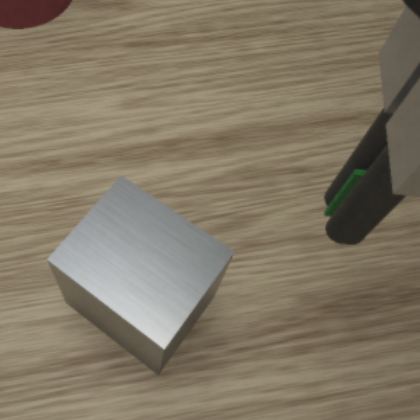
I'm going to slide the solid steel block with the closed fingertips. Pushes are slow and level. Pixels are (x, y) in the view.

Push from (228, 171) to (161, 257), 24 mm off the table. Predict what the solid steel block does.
It slides along with almost no turn.
